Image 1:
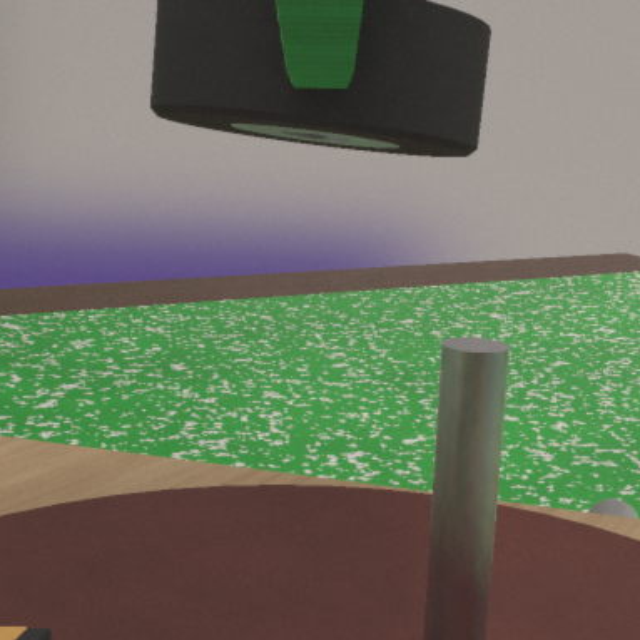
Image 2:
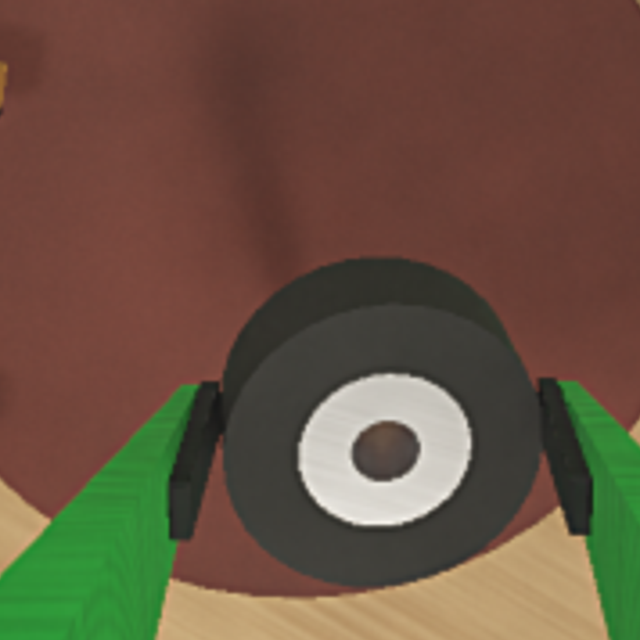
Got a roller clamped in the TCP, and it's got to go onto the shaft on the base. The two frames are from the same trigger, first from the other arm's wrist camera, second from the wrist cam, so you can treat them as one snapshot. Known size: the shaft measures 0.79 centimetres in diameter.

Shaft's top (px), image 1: [475, 344]
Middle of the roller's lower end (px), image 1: [315, 136]
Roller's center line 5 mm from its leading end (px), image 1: [319, 92]
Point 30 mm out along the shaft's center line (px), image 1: [495, 74]
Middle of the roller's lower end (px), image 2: [369, 390]
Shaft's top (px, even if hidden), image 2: [283, 441]
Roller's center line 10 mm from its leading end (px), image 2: [380, 432]
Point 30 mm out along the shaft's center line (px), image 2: [267, 556]
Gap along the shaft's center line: 21.4 mm
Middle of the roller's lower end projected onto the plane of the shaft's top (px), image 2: [369, 325]
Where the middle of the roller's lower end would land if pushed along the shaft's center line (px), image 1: [310, 316]
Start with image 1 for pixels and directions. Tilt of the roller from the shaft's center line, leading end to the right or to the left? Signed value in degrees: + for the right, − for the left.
-3
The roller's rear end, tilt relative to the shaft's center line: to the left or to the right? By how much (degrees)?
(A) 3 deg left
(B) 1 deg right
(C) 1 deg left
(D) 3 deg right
D
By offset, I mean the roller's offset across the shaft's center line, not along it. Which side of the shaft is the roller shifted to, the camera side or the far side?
The far side, 10.3 mm.
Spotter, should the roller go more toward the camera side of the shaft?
Yes
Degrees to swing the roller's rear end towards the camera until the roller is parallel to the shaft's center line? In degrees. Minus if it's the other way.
8
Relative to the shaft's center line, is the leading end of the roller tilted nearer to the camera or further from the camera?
Nearer
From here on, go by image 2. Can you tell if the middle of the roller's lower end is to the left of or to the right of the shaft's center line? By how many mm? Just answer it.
11.2 mm right
